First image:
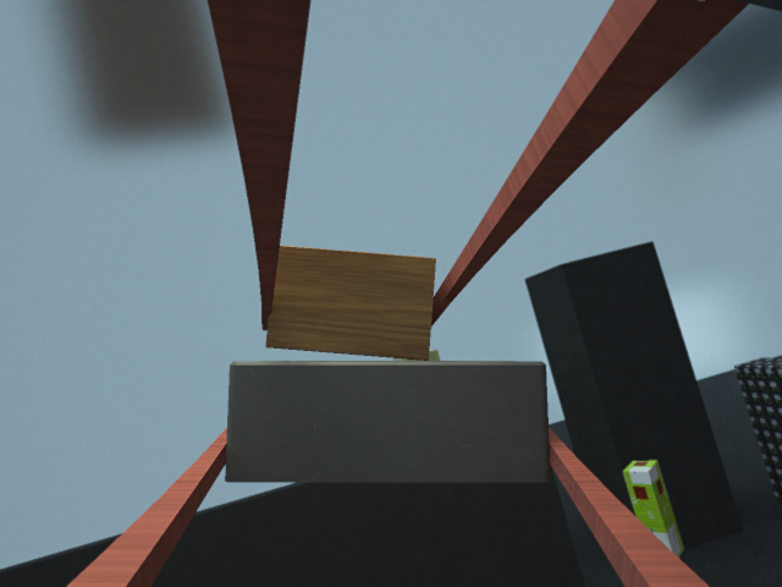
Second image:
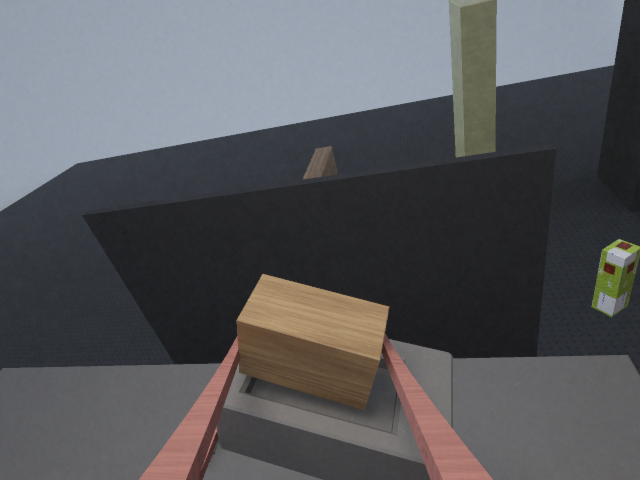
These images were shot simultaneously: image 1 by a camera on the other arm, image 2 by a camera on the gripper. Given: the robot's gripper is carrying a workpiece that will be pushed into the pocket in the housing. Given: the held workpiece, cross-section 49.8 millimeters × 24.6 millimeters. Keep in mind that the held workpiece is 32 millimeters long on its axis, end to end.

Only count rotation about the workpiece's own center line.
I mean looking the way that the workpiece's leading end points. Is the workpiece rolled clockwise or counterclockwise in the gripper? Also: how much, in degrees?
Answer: 16° clockwise
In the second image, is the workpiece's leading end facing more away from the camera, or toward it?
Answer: Away
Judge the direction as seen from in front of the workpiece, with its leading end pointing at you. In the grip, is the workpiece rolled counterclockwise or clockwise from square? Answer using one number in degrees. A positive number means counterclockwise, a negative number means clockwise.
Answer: 16
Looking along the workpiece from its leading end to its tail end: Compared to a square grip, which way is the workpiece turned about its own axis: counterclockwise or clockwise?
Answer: Counterclockwise
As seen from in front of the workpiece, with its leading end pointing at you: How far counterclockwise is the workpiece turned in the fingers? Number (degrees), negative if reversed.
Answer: 16
